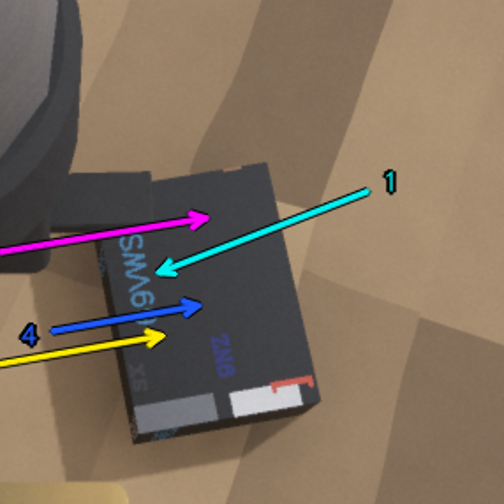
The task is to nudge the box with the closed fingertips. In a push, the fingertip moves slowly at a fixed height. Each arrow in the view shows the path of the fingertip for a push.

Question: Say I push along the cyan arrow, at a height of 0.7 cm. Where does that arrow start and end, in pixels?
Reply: From (366, 191) to (159, 272)

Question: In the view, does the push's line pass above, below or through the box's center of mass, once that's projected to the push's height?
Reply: Above it

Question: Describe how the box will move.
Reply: It slides, and turns counterclockwise by about 40° (seen from above).
